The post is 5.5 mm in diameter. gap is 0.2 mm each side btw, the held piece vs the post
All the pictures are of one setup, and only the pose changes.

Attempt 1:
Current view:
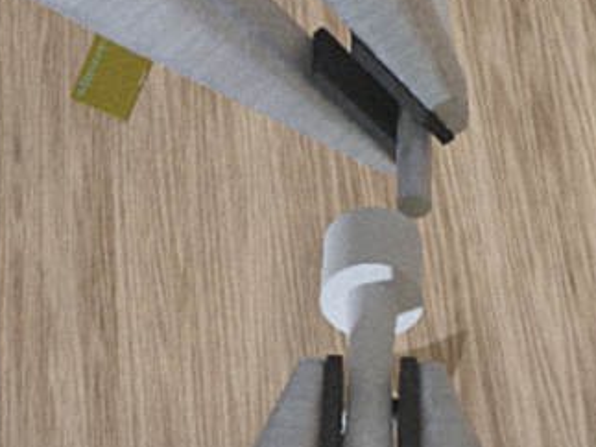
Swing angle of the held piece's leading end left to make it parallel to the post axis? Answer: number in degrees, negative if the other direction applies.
0

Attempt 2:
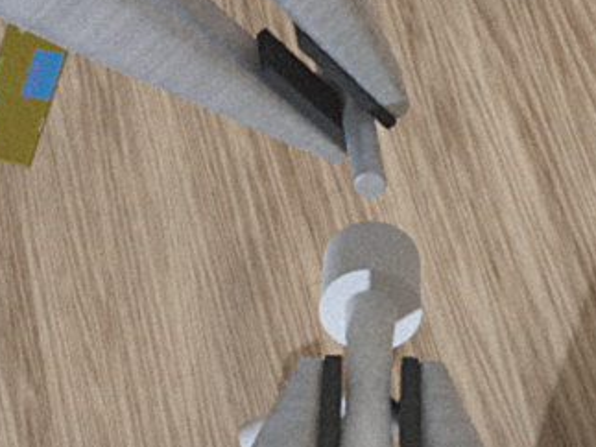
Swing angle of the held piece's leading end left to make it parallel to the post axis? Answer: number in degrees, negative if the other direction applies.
7

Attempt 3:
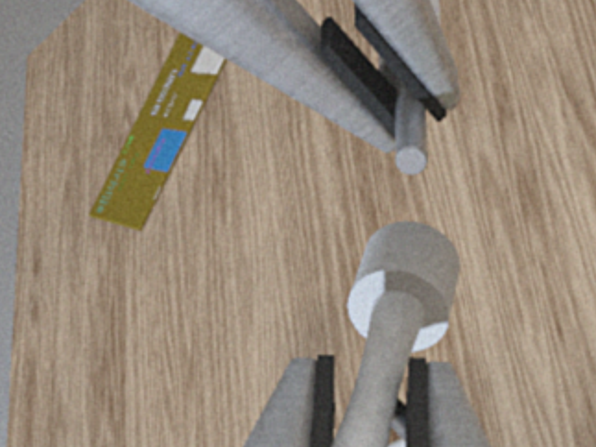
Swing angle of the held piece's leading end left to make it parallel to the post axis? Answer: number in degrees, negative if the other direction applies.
10

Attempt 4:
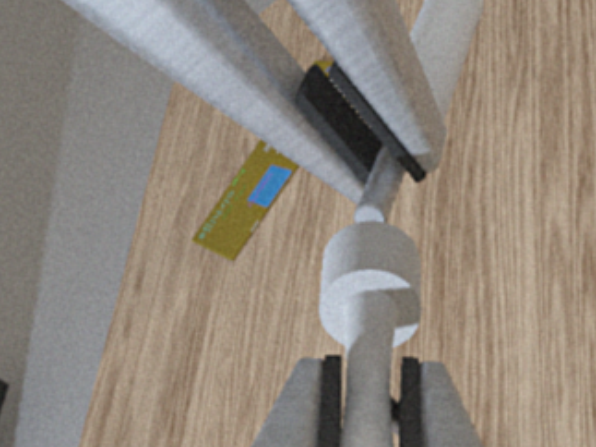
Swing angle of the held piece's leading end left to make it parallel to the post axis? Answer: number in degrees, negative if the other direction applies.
-11
